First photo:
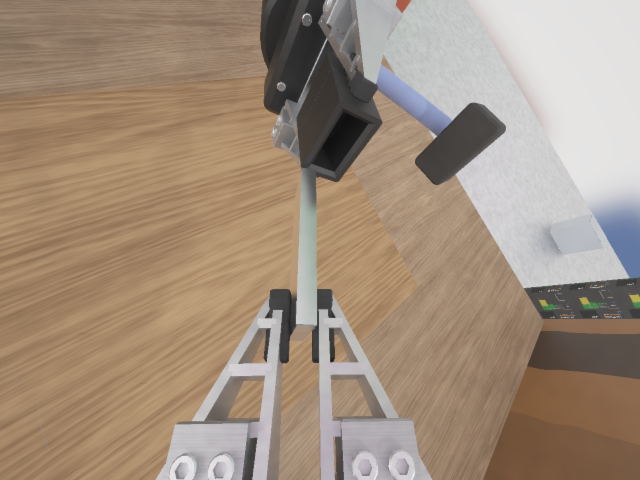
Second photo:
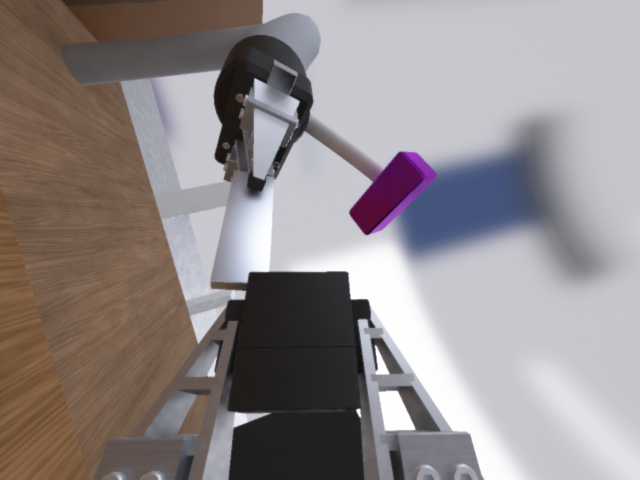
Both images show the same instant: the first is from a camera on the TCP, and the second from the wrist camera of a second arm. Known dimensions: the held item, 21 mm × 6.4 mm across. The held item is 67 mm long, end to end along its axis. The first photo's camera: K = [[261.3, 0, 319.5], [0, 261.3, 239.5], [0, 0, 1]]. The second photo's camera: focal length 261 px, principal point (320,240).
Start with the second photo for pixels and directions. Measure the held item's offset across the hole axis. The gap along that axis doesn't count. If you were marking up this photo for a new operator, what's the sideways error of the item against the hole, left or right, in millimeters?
Left, 22.5 mm
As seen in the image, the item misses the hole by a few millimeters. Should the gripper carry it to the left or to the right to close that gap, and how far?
To the right, 22.5 mm
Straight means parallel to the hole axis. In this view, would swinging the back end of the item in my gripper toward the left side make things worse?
Yes
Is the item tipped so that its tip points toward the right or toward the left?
Its tip points toward the right.
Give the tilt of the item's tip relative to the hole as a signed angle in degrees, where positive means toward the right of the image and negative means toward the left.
+2°
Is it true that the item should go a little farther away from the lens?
No
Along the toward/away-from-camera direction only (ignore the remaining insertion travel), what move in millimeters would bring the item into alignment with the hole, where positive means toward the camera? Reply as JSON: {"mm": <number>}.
{"mm": 8.8}
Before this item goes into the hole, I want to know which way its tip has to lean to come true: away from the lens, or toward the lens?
Away from the lens
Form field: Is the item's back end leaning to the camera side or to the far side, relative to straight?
The back end leans 5° to the far side.
